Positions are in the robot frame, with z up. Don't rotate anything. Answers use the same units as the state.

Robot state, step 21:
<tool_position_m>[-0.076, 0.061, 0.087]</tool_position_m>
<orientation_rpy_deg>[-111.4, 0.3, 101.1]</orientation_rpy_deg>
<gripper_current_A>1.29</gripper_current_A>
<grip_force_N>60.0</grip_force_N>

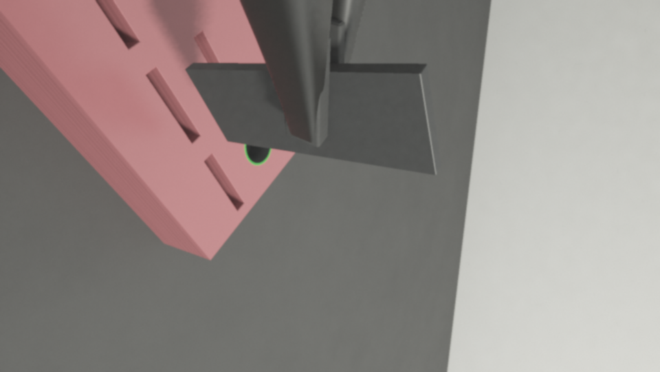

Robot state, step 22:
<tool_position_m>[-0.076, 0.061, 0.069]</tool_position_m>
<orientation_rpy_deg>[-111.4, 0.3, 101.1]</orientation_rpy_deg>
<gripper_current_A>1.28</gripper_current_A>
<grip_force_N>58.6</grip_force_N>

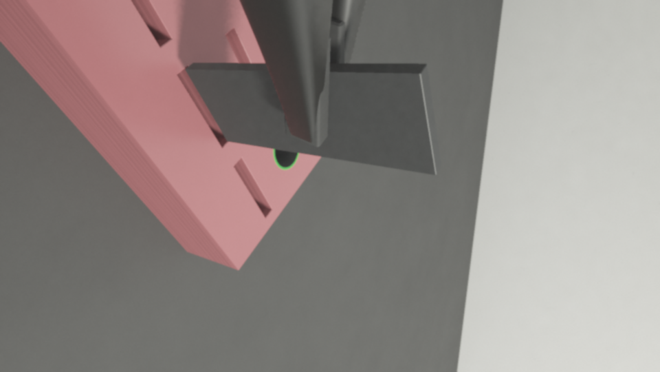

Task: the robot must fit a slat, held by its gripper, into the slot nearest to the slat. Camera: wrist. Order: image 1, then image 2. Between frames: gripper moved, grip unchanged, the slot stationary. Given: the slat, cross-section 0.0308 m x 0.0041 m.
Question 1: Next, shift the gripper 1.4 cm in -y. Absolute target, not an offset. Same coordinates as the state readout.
[-0.076, 0.047, 0.069]
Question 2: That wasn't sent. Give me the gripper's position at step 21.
[-0.076, 0.061, 0.087]
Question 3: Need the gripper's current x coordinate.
-0.076 m
